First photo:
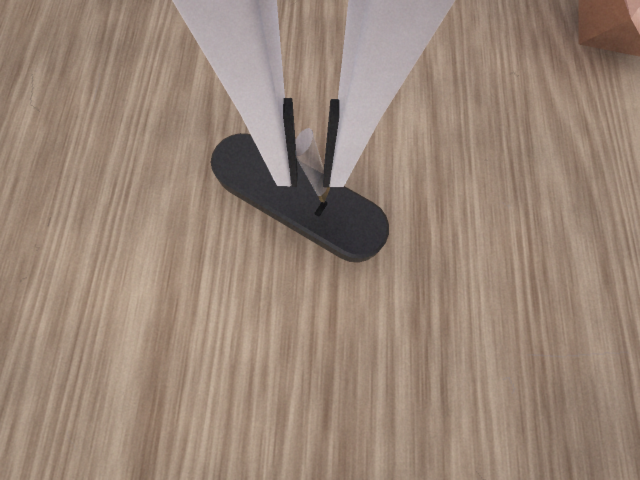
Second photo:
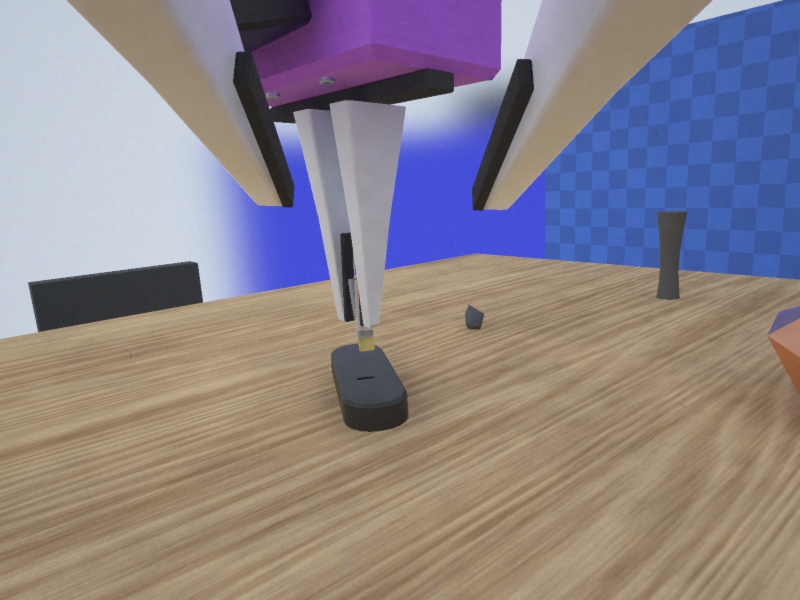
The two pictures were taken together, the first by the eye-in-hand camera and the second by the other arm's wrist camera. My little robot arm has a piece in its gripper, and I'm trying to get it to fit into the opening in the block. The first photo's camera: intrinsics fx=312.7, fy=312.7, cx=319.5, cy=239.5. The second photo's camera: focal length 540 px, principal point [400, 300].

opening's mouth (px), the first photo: [321, 208]
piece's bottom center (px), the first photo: [325, 195]
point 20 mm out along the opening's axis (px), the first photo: [322, 187]
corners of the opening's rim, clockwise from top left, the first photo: [323, 199], [328, 202], [319, 216], [313, 213]
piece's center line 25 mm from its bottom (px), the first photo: [306, 151]
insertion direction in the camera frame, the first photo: [-0.02, 0.24, 0.97]
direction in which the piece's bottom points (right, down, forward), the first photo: [0.23, 0.37, 0.90]
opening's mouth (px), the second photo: [365, 377]
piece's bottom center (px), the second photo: [367, 350]
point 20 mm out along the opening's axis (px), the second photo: [362, 330]
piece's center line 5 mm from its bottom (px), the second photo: [365, 338]
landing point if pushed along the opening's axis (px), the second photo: [369, 378]
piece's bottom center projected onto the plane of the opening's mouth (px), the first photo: [324, 206]
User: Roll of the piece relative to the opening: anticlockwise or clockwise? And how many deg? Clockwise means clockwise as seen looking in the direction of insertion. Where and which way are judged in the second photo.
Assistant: anticlockwise, 12°
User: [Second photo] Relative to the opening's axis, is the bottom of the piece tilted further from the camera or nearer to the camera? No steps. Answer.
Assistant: nearer
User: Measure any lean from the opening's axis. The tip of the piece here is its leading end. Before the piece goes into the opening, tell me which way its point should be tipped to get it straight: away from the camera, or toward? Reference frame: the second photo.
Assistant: Away
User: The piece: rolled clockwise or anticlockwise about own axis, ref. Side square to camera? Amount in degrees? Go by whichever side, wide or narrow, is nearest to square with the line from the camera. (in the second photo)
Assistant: Hard to tell from this view: somewhere between 7° anticlockwise and 37° anticlockwise. I'd look again from closer, or from another side.
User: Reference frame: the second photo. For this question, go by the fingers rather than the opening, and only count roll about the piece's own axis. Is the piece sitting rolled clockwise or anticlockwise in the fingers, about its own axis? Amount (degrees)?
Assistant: clockwise, 20°
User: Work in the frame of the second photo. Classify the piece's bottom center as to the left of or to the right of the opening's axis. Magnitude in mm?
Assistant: right, 1.4 mm
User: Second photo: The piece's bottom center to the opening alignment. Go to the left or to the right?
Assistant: left
